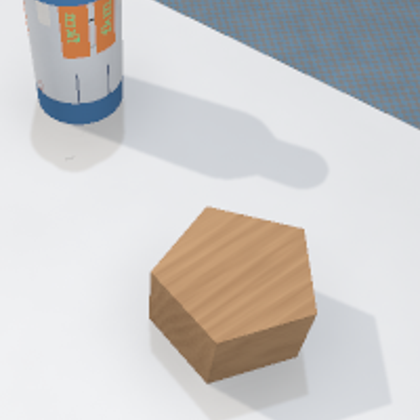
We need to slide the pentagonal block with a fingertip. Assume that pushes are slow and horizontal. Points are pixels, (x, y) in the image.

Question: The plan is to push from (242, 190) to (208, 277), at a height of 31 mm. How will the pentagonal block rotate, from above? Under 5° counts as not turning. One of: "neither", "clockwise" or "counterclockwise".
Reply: counterclockwise
